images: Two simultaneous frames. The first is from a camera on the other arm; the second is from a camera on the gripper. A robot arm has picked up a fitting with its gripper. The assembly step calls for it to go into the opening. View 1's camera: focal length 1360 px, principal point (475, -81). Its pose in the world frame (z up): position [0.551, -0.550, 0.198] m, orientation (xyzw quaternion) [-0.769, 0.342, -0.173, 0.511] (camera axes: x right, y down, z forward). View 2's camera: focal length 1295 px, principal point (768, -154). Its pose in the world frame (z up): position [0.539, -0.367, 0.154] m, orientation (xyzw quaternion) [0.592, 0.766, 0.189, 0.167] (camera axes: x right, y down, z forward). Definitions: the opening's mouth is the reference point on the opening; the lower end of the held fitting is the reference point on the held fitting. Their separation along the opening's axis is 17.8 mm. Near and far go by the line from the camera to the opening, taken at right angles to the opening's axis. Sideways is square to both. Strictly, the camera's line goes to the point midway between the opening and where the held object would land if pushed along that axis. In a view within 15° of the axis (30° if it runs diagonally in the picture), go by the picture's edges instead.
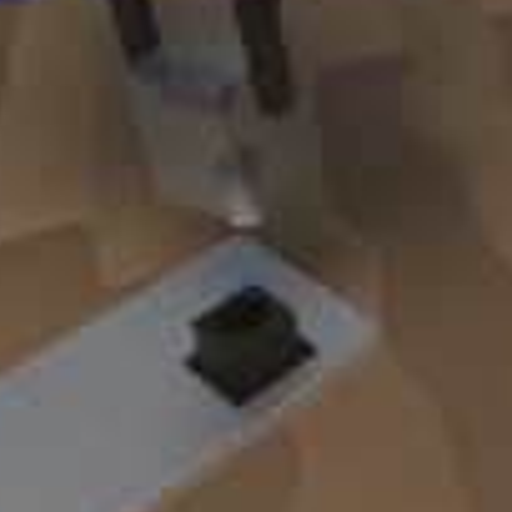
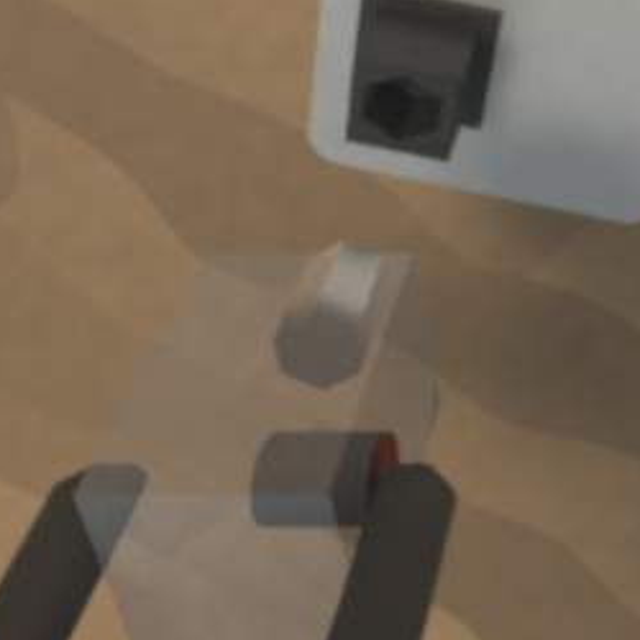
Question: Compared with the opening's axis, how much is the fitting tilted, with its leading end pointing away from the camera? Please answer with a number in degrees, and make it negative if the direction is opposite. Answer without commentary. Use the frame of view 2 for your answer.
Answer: 3

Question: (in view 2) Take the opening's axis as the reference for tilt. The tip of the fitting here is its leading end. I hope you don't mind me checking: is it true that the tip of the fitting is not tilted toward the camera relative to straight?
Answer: Yes

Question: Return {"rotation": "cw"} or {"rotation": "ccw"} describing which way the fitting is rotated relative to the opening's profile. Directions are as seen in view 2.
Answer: {"rotation": "ccw"}

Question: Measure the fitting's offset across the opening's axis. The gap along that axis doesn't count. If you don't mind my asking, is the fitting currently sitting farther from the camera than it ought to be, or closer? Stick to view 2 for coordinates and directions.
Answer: farther

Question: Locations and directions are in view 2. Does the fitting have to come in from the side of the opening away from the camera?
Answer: Yes
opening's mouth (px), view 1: (242, 314)
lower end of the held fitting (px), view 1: (250, 212)
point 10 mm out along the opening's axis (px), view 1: (232, 267)
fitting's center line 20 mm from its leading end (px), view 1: (225, 112)
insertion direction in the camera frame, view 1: [0.08, 0.90, 0.42]
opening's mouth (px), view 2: (401, 110)
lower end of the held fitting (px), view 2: (350, 272)
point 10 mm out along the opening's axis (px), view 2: (374, 175)
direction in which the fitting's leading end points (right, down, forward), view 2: [0.01, -0.45, 0.89]
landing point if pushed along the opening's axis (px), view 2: (400, 148)
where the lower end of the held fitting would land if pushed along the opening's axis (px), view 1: (266, 296)
